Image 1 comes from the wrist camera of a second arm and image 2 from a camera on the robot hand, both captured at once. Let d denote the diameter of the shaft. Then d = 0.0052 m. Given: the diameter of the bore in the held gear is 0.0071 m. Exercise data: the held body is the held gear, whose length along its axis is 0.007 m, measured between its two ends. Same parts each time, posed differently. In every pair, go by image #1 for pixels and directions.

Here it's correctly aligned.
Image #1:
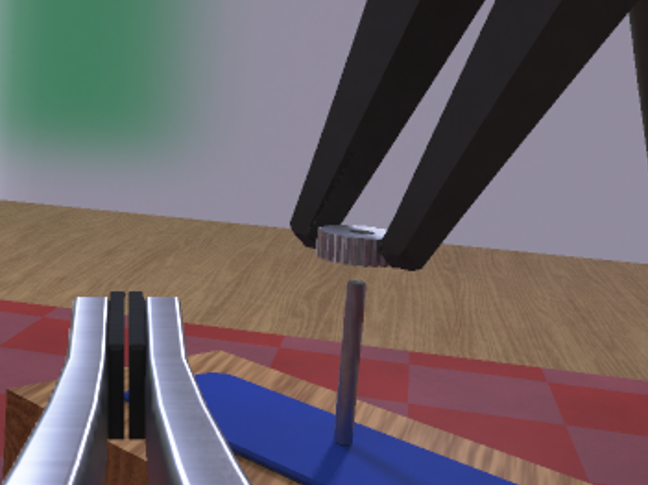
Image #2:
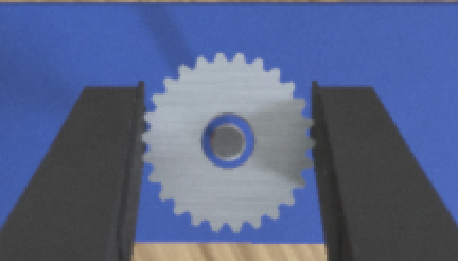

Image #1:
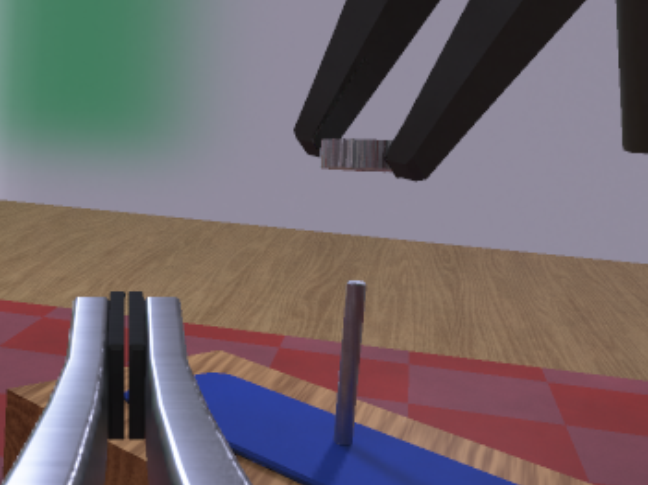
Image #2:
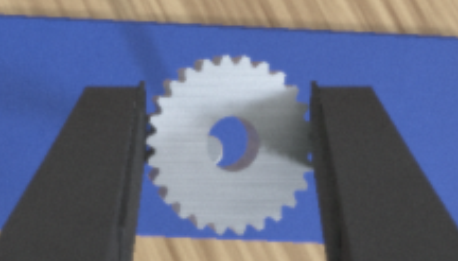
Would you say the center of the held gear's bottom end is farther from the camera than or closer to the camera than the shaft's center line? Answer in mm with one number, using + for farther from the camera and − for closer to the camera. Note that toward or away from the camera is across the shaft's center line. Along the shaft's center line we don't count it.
-1.0

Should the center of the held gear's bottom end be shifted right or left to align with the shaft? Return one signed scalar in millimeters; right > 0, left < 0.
0.8
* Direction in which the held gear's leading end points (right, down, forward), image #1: [-0.05, 1.00, -0.02]

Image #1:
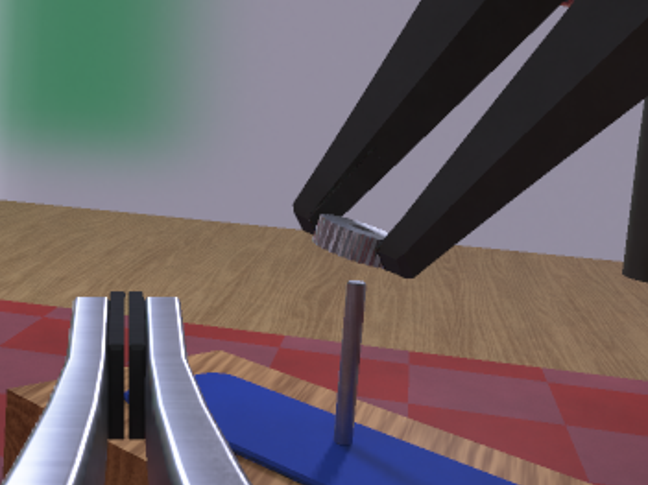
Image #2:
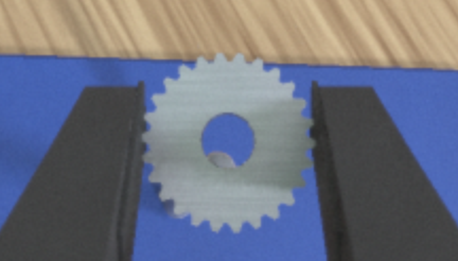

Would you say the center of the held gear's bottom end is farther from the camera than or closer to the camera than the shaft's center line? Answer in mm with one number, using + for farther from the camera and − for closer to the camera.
-2.1

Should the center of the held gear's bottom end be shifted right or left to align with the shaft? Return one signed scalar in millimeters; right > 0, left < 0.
1.6
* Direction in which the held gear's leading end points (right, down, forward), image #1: [-0.29, 0.94, 0.16]
